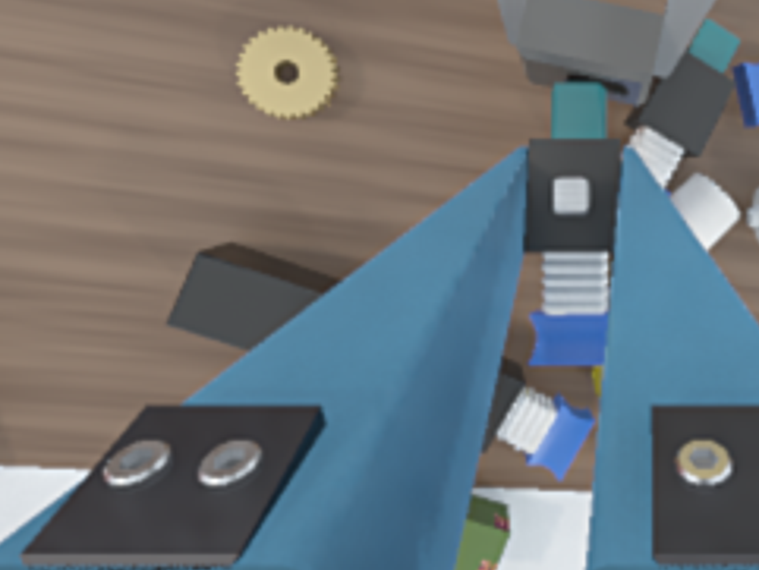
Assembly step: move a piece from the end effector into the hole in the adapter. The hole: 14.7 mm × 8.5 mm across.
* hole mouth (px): [597, 84]
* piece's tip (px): [578, 86]
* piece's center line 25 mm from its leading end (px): [577, 193]
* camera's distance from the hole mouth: 17.0 cm
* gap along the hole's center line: 0.15 cm
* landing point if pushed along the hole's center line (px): [579, 80]

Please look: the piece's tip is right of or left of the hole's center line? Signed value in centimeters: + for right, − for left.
-0.41

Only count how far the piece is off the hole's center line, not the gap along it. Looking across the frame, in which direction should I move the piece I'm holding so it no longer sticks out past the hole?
To the right.

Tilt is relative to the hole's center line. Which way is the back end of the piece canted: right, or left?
It's canted right.

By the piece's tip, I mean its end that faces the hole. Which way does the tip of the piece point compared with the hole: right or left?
Left
